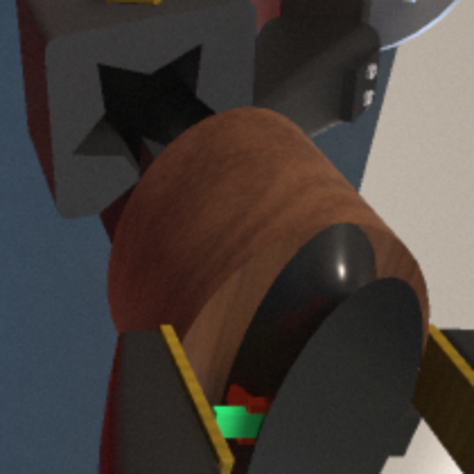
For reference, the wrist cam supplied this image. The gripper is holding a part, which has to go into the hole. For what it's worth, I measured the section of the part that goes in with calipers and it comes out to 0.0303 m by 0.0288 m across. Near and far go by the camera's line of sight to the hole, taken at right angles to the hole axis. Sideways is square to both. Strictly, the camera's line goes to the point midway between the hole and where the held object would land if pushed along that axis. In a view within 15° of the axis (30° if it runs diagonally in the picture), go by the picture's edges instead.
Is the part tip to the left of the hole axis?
Yes
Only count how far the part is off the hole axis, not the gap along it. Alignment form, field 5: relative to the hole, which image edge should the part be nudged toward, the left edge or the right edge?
Right edge
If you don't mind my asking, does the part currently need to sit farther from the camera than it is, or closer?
closer
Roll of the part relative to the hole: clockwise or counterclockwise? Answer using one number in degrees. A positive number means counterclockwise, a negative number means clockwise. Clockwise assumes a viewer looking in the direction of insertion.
-11
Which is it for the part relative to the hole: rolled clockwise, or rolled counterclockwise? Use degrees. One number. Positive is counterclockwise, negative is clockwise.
-11
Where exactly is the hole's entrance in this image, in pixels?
[150, 117]
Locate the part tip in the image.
[175, 190]
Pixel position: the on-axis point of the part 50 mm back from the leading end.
[260, 336]
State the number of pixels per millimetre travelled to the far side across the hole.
4.0
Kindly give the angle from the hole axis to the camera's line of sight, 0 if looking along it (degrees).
29 degrees
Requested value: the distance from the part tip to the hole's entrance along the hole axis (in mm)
20.9 mm
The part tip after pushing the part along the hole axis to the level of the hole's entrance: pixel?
[149, 146]
